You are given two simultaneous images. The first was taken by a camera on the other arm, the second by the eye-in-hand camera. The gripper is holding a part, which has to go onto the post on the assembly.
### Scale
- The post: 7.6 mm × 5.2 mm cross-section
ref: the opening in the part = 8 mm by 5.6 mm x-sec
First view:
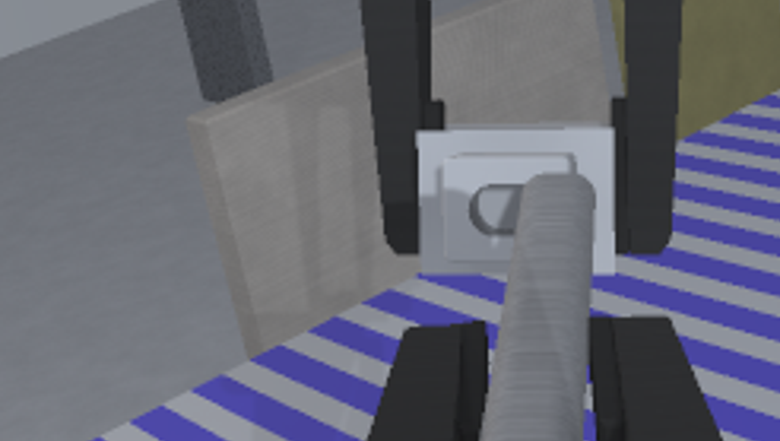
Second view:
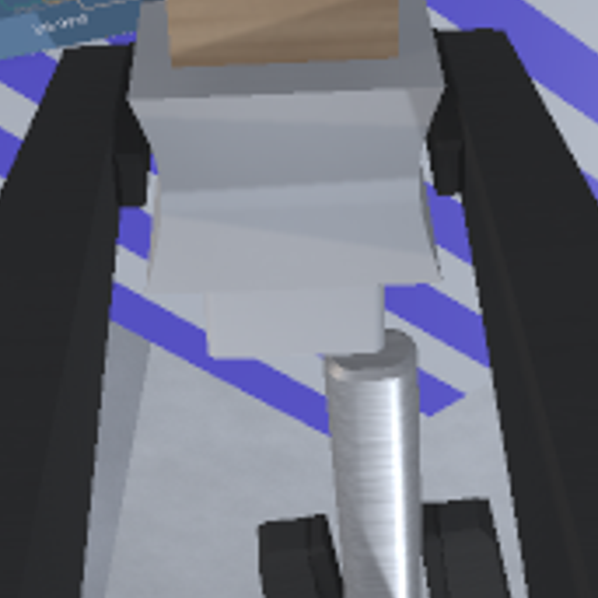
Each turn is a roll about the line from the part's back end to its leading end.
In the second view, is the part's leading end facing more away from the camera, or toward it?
Away
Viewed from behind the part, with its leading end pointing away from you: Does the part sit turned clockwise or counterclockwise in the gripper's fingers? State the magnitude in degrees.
0°
